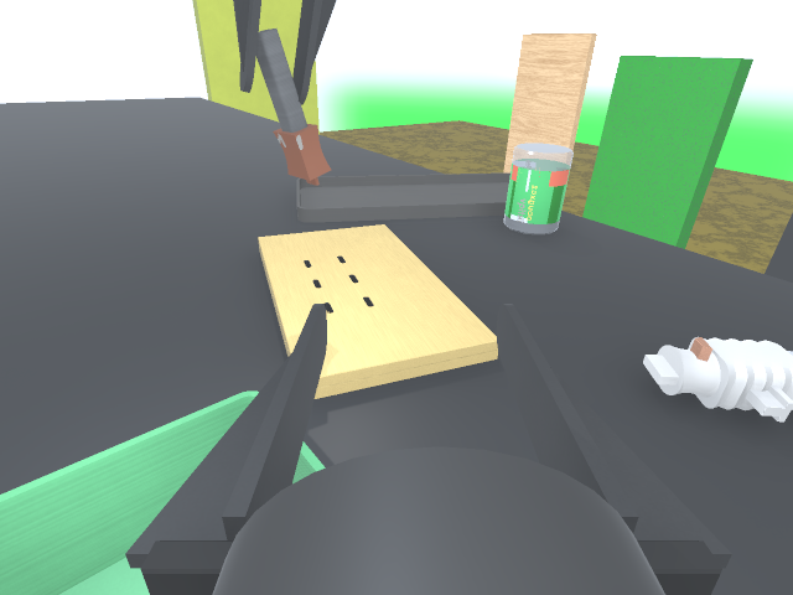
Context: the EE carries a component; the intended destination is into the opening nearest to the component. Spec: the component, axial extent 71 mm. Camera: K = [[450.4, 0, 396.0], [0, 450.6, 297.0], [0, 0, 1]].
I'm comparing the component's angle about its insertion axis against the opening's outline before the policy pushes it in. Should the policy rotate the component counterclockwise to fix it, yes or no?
No.
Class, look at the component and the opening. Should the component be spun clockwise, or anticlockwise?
clockwise
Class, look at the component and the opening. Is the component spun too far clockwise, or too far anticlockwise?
anticlockwise
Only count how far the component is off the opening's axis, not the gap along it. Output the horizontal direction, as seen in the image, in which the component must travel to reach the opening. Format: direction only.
left
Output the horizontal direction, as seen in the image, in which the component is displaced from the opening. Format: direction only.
right
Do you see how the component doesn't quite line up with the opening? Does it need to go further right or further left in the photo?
It needs to go further left.
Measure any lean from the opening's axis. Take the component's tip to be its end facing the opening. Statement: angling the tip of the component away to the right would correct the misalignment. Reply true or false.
false
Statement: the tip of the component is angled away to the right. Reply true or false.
true
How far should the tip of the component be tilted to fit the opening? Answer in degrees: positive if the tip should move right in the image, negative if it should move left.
-14.4°
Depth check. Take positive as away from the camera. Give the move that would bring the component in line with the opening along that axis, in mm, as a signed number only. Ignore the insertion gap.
+6.3
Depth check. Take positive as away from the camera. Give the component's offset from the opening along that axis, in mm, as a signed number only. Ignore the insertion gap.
-6.3
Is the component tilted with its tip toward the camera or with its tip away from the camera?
It's tilted 5.7° with its tip away from the camera.
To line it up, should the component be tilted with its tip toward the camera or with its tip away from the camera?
Tilt it 5.7° with its tip toward the camera.
